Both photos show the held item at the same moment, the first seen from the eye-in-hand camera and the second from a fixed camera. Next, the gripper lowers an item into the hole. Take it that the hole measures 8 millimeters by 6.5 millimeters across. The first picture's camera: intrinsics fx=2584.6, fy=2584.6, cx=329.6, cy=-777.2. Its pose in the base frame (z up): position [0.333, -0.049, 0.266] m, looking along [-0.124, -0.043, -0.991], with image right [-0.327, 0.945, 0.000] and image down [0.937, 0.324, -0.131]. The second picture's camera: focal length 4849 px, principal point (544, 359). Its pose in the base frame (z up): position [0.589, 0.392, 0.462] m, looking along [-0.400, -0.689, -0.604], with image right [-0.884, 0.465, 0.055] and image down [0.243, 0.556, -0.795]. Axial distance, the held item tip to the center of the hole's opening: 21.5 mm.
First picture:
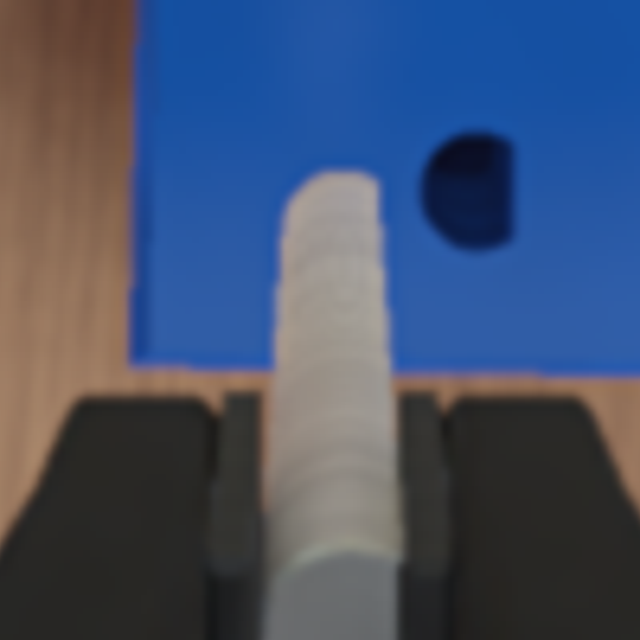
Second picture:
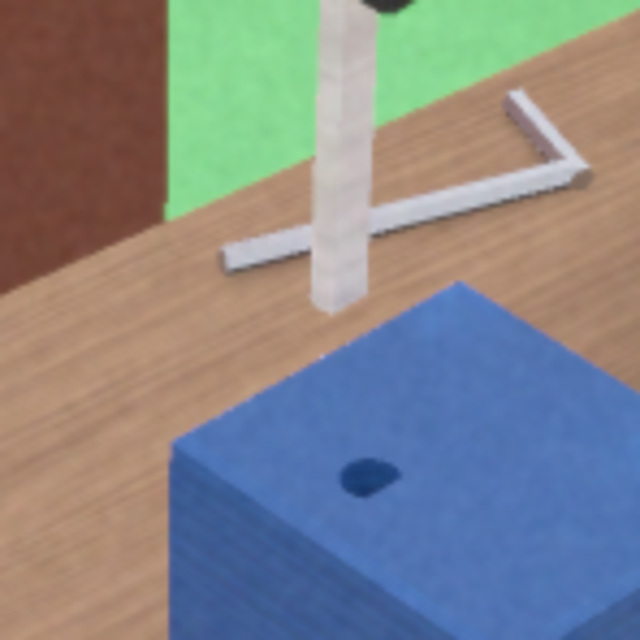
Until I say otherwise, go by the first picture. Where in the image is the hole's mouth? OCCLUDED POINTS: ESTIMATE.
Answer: (477, 191)
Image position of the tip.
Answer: (342, 230)
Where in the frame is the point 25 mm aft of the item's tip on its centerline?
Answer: (344, 358)
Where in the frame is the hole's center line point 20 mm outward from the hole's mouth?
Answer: (496, 271)
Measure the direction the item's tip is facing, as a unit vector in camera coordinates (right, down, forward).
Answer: [0.00, 0.13, 0.99]
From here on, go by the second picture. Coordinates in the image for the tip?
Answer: (338, 298)
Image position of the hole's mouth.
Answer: (370, 478)
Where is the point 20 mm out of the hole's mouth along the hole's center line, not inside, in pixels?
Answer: (376, 351)
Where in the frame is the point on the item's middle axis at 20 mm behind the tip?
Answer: (343, 166)
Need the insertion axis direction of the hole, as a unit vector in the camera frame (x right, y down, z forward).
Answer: [-0.06, 0.79, 0.60]
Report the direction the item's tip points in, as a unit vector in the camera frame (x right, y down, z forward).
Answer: [-0.06, 0.79, 0.60]
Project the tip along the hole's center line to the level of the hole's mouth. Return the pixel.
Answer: (333, 435)
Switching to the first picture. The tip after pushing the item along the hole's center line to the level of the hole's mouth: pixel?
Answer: (340, 150)
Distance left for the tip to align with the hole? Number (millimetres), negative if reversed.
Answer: -9.3
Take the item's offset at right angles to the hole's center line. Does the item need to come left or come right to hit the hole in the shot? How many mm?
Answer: Right, 9.3 mm
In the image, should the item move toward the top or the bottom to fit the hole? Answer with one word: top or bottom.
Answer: bottom
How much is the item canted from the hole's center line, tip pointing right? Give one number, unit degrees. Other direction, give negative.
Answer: 0
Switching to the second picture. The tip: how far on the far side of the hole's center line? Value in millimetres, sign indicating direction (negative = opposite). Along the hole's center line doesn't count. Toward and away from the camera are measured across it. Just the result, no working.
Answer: 8.3
